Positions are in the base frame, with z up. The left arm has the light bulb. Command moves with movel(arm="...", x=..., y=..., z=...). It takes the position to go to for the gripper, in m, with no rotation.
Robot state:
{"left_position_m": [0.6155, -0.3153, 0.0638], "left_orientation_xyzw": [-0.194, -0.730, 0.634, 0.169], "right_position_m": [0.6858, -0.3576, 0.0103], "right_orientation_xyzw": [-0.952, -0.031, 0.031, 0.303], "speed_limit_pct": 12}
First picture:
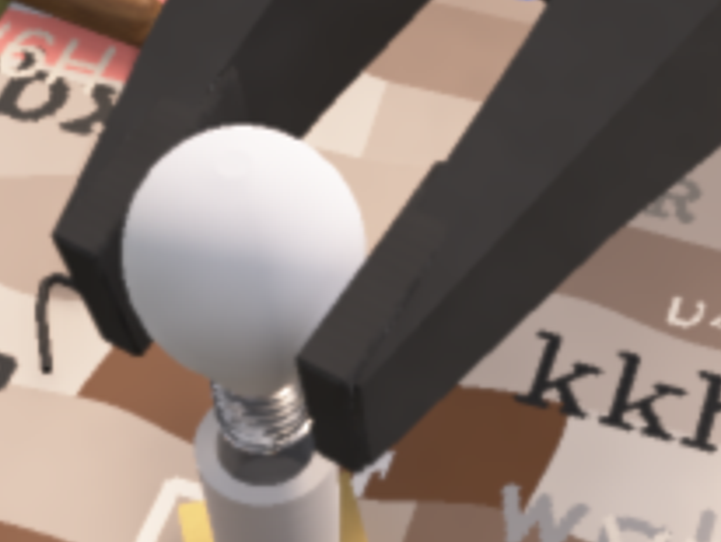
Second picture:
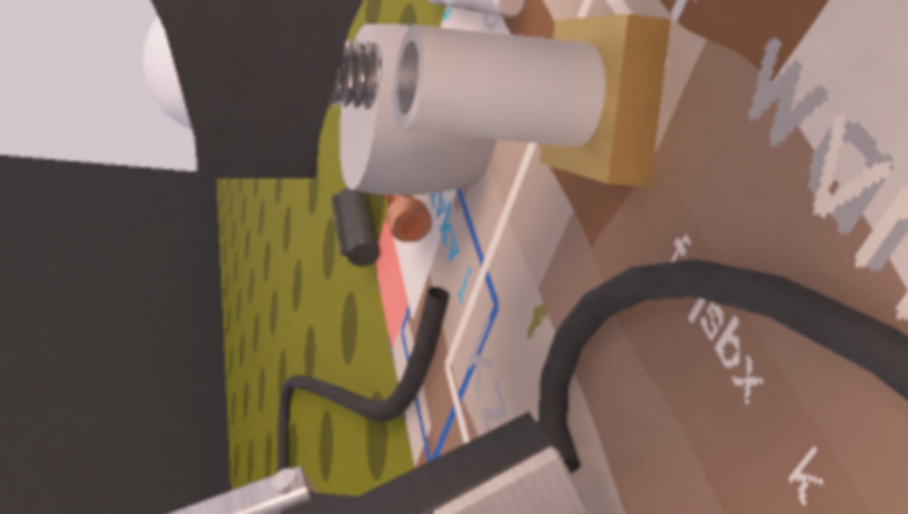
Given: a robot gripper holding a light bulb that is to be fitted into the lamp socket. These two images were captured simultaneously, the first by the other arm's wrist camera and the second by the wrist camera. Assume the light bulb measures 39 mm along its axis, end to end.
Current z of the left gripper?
0.0638
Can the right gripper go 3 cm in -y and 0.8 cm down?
movel(arm="right", x=0.6858, y=-0.3876, z=0.0023)
